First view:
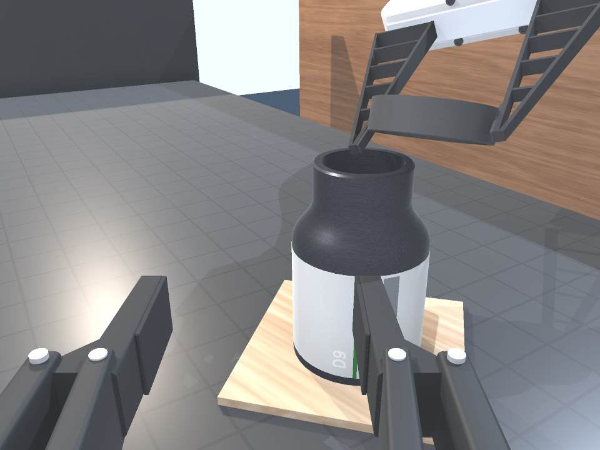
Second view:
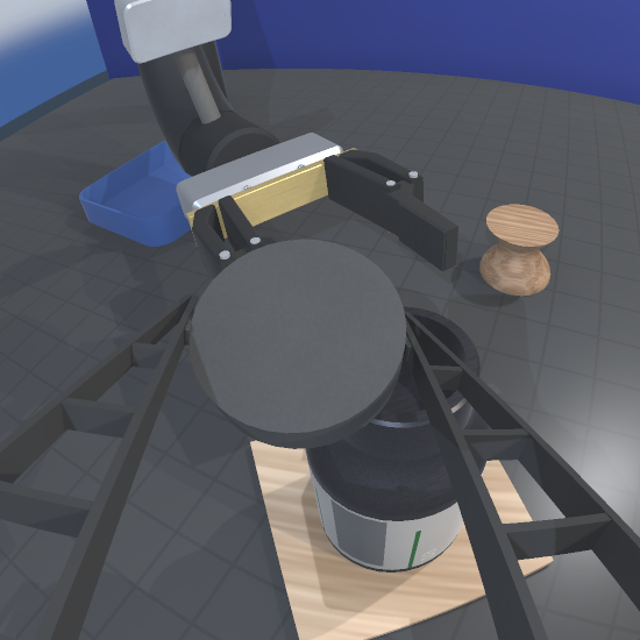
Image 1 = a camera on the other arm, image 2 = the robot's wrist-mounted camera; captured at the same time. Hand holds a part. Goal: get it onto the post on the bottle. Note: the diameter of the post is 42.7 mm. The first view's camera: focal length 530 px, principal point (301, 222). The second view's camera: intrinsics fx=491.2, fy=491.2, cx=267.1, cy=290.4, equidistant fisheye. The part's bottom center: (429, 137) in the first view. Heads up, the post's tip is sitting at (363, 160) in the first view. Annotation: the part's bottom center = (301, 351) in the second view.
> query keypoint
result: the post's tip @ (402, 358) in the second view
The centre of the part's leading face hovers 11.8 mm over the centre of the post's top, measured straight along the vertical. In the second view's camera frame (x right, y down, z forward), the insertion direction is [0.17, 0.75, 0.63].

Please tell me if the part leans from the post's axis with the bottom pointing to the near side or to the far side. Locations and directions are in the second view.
far side

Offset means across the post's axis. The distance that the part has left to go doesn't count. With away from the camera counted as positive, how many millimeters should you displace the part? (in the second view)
5.4 mm
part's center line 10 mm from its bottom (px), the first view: (433, 112)
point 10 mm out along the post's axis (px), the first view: (364, 137)
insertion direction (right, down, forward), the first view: [0.01, 0.92, 0.40]
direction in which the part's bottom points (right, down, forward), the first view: [-0.12, 0.98, 0.15]
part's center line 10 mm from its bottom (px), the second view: (296, 332)
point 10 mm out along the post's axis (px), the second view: (402, 332)
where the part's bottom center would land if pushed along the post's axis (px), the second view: (306, 381)
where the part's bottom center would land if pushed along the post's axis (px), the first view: (426, 166)
